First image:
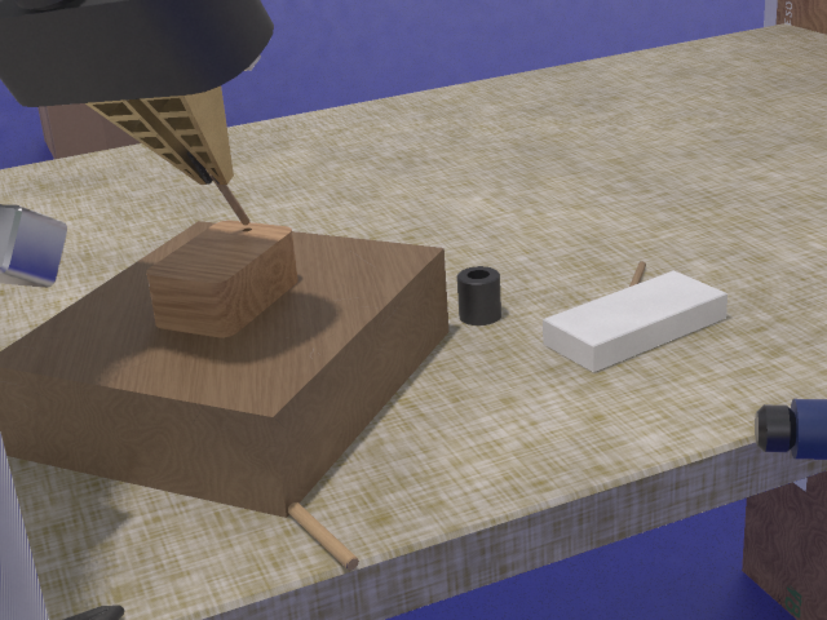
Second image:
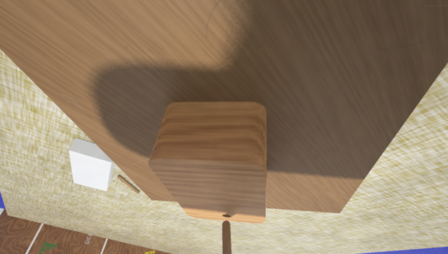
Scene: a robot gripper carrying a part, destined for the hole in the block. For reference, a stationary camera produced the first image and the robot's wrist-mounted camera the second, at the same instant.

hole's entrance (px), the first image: [247, 229]
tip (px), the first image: [247, 224]
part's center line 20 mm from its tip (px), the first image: [226, 191]
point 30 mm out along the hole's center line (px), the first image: [238, 166]
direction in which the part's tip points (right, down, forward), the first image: [0.39, 0.67, 0.63]
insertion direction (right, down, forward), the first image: [0.07, 0.90, 0.43]
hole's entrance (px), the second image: [226, 215]
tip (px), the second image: [226, 221]
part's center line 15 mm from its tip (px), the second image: [226, 249]
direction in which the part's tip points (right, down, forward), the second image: [-0.02, -0.48, 0.88]
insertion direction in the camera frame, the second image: [0.12, -0.80, 0.59]
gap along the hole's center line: 2.4 mm
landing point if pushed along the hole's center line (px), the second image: [226, 216]
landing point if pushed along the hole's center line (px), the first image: [248, 229]
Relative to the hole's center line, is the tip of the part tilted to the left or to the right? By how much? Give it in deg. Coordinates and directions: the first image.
right, 22°
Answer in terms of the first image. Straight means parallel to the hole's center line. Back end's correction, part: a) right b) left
a
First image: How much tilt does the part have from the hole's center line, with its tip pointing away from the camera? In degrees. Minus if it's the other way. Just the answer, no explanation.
14
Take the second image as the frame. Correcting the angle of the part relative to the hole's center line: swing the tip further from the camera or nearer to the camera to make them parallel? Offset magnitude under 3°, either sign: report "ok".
nearer
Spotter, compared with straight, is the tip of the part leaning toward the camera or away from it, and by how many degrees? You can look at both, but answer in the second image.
Away from the camera, 25°
